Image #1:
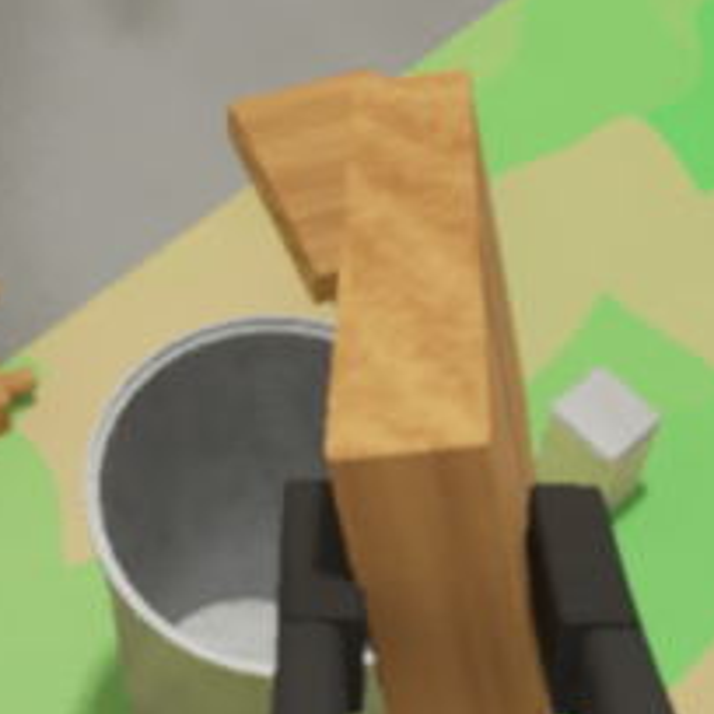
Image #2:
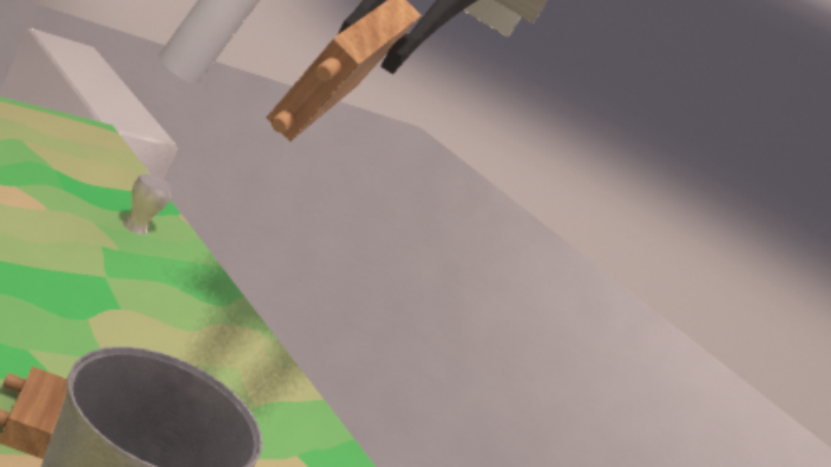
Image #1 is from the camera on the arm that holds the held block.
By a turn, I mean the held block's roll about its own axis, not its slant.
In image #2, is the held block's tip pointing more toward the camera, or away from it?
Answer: toward
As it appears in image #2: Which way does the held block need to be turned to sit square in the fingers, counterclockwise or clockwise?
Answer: counterclockwise
